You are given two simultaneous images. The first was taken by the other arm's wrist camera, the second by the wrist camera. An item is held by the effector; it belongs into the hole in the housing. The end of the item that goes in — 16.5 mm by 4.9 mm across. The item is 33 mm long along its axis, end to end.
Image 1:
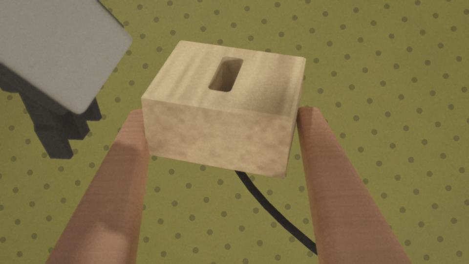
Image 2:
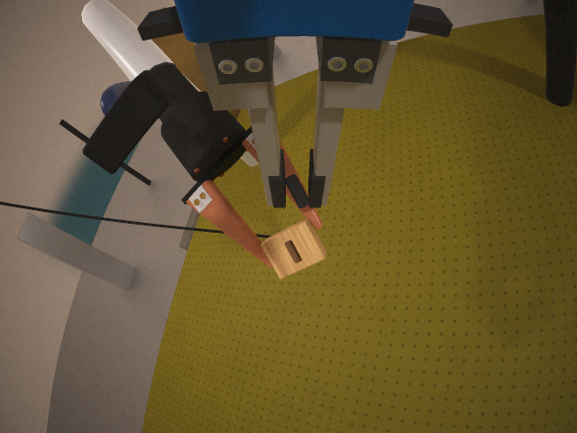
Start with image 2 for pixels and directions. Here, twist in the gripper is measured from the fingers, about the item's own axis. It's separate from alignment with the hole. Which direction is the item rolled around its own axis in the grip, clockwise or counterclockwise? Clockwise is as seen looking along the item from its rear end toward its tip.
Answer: Counterclockwise
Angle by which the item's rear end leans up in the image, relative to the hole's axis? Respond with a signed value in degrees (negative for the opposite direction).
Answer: 5
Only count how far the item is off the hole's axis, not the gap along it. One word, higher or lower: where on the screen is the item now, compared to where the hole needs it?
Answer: higher
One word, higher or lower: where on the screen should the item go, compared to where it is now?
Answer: lower
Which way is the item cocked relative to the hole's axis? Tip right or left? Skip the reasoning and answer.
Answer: Left
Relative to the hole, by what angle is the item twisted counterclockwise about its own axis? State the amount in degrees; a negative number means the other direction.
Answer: 0
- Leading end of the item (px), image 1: (77, 136)
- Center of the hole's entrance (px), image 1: (226, 73)
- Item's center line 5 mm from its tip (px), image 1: (69, 117)
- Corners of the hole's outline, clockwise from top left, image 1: (223, 55), (244, 58), (230, 92), (206, 89)
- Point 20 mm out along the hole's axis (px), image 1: (228, 3)
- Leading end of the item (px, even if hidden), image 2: (297, 191)
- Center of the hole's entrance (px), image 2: (293, 251)
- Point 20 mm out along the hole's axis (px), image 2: (288, 259)
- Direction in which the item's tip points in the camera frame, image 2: [0.03, -0.08, 1.00]
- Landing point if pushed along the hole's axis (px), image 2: (297, 191)
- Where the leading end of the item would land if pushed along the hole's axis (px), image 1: (79, 144)
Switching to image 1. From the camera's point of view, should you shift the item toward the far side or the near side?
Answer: The far side
